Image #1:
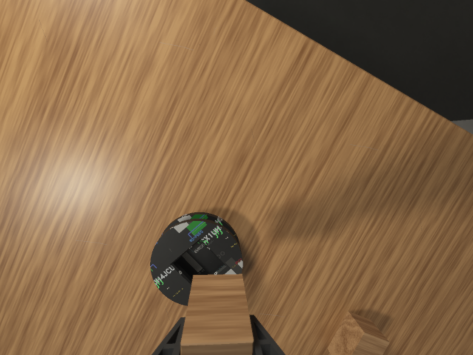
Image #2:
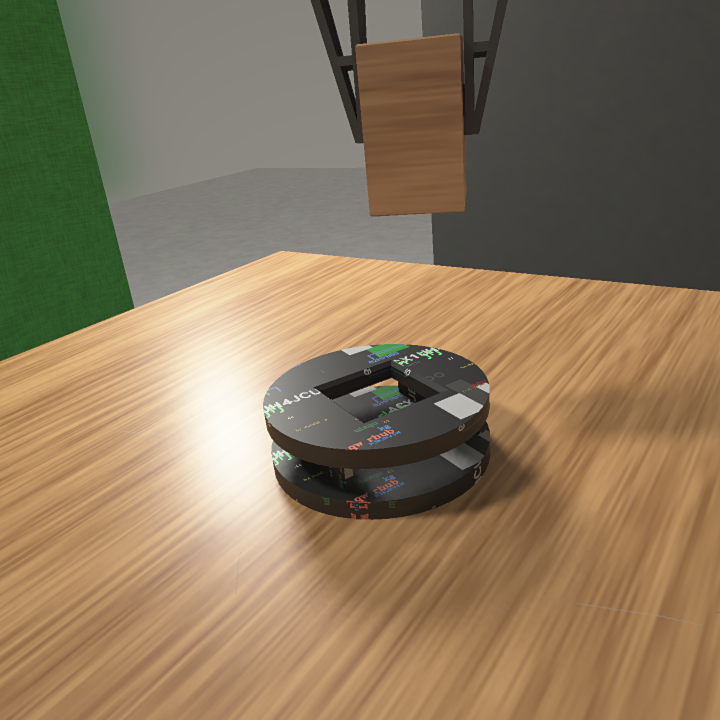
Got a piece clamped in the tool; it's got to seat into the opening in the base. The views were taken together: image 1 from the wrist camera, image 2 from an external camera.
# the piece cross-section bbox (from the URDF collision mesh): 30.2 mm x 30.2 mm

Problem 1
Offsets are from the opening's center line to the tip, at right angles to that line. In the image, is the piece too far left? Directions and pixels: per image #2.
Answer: No

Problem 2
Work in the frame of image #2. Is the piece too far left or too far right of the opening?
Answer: right

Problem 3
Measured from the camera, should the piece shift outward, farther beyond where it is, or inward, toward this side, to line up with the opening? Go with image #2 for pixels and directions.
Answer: Inward

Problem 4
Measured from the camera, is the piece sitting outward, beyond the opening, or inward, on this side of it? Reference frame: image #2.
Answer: Outward

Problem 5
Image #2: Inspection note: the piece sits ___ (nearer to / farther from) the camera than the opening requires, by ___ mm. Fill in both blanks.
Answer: Farther from, 11.1 mm
